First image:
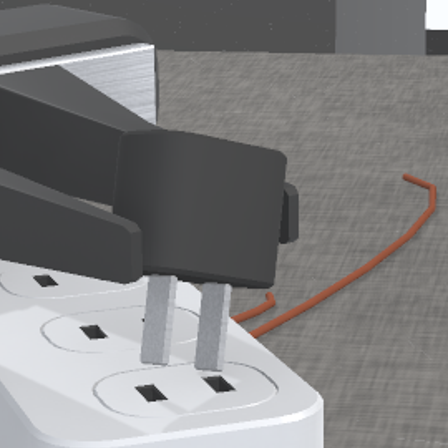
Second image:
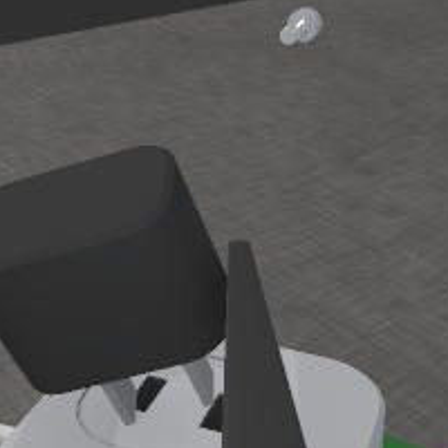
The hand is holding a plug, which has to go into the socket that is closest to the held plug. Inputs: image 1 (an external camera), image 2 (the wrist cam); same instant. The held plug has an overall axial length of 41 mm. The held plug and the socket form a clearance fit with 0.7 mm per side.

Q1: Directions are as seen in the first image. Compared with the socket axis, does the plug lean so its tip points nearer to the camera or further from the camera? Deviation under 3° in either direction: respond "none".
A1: Nearer
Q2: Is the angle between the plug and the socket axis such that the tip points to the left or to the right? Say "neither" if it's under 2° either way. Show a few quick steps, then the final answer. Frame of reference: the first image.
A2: Tip at x=181, y=367
30 mm back along its center line: x=198, y=201
If it were straight, that would be at x=177, y=205
The difference has a component of 21.1 px to the right
At about 5.66 px/mm, that's 21.1 / 5.66 = 3.7 mm
Its top leans asin(3.7 / 30) = 7° that way, so its tip points to the left
Final answer: Left
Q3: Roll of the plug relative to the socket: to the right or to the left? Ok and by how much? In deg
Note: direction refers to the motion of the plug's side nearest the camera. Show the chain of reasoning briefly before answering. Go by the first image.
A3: Across its tip, its midline runs from x=150, y=364 to x=211, y=371
Matched to the socket, that would run from x=143, y=363 to x=218, y=371
So it's rolled about 21° to the right
Final answer: Right, 21°
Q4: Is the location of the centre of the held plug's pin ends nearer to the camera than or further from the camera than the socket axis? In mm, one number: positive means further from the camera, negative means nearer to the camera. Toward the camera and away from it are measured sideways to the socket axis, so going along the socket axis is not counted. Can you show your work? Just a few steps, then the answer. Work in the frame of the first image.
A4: The first image: tip at x=181, y=367, socket at x=184, y=388
The second image: tip at x=171, y=400, socket at x=182, y=402
Let g be the gap along the axis, d the offset away from the first image's camera, and s the offset to the right in the first image
s ≈ -0.5 mm
In the first image it looks 3.7 mm out along the axis: 0.94 g + 0.34 d = 3.7
In the second image it looks 0.4 mm out along the axis: 0.77 g - 0.46 d + 0.43 s = 0.4
Solving: g = 2.8 mm, d = 3.3 mm
Final answer: +3.3
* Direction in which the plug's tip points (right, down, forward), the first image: [-0.10, 0.99, -0.04]
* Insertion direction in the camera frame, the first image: [0.02, 0.95, 0.31]
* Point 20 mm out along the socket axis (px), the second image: x=180, y=295
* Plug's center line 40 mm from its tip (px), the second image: x=62, y=206
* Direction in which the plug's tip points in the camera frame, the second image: [0.30, 0.78, 0.55]
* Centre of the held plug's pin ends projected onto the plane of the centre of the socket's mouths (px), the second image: x=171, y=414
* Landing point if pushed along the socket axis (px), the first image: x=181, y=382
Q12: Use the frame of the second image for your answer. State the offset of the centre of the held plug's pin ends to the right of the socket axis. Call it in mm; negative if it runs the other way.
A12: -1.8
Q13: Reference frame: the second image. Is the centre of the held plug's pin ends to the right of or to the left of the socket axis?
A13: Left
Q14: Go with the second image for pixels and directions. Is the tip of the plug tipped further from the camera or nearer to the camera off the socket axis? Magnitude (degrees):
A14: Further, 10°
